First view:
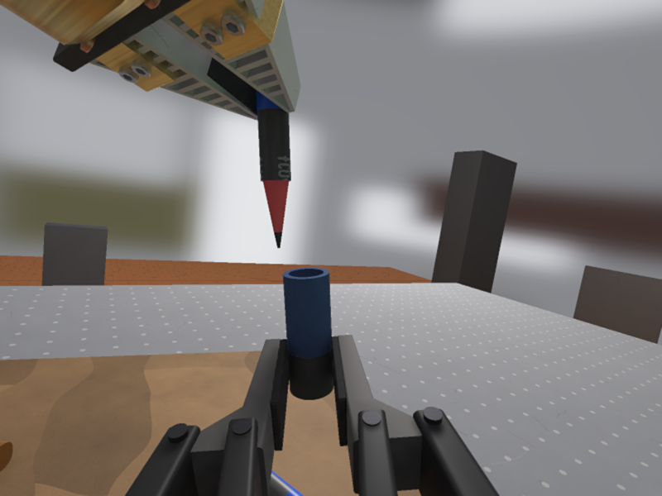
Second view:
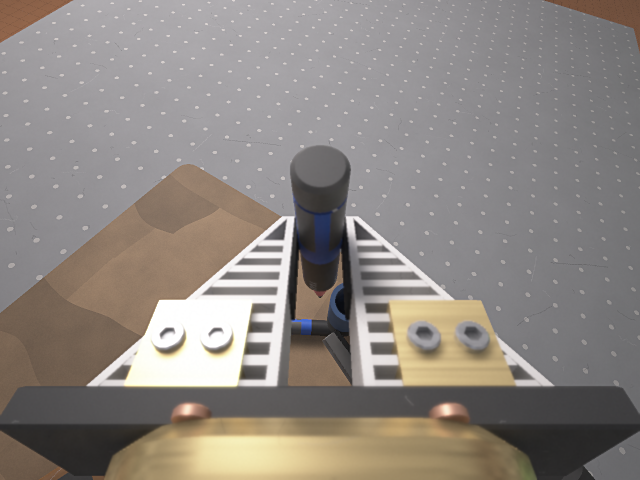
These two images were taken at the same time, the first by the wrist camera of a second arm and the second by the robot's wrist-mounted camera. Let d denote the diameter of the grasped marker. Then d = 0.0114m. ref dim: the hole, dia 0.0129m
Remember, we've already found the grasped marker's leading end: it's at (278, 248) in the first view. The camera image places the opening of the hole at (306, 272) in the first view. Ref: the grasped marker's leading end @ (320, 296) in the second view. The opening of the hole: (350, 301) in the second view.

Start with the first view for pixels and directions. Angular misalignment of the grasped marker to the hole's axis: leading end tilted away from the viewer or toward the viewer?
Toward
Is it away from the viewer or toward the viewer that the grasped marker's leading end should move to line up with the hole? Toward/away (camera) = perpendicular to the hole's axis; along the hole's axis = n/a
Toward
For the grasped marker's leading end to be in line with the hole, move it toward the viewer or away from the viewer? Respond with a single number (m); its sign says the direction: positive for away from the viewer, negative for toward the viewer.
-0.0085
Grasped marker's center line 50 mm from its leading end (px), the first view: (273, 112)
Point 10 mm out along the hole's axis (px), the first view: (304, 245)
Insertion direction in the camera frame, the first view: [0.04, 0.98, 0.17]
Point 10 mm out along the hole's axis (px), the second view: (352, 295)
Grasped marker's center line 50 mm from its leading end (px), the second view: (320, 244)
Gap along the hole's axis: 0.0082 m
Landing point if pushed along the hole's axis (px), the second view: (319, 301)
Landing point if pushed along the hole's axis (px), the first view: (280, 269)
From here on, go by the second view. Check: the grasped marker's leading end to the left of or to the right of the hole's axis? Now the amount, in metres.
Left, 0.0129 m
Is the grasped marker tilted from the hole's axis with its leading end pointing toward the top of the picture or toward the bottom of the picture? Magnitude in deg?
Down, 2.5°
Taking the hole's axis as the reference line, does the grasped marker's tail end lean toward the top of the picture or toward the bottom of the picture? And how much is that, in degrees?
Up, 2.5°
